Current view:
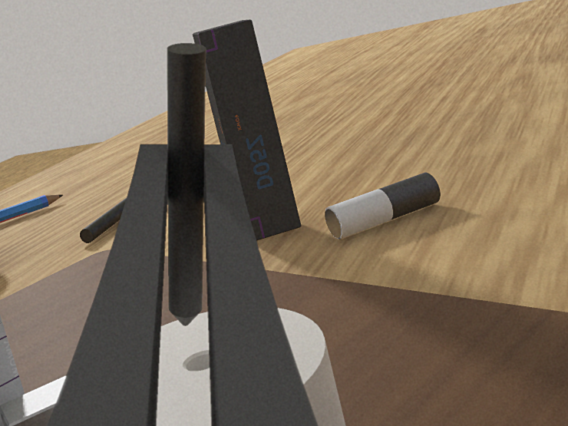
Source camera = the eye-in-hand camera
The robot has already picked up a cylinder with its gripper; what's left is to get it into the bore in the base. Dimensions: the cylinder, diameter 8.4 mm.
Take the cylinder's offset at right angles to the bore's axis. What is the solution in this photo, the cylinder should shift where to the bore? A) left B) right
B
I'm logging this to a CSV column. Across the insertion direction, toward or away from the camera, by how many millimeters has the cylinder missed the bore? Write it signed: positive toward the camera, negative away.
-6
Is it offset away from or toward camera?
Away
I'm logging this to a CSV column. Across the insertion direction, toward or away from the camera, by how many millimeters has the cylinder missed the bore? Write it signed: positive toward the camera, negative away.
-6
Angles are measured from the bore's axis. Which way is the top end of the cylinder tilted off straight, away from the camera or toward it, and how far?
Toward the camera, 15 degrees
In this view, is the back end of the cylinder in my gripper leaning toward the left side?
No
